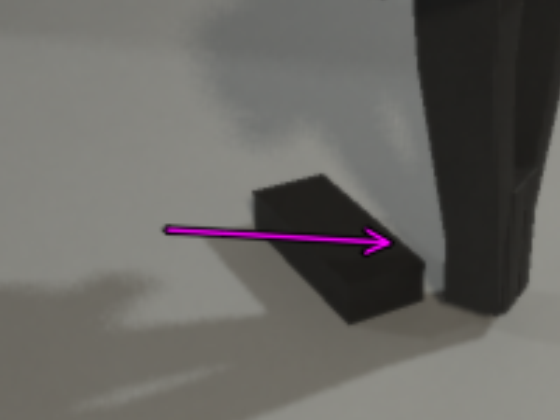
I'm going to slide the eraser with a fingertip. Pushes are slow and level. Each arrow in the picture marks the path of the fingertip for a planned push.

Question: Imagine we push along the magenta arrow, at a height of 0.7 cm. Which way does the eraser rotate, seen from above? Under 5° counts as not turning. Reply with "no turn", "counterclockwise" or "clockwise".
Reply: clockwise
